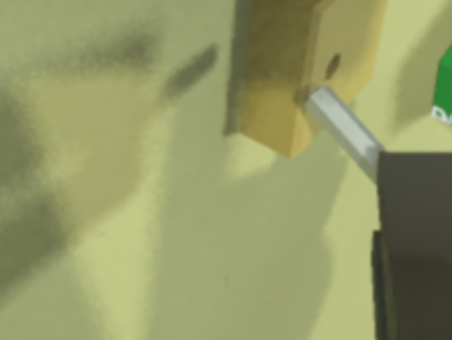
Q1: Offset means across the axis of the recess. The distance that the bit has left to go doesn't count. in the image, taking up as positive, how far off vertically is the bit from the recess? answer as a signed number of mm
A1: -5.5 mm

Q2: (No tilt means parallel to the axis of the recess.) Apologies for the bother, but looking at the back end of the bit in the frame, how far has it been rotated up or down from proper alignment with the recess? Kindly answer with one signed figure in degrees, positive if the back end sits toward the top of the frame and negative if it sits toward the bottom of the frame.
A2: -20.6°

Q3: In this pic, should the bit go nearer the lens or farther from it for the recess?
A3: Farther
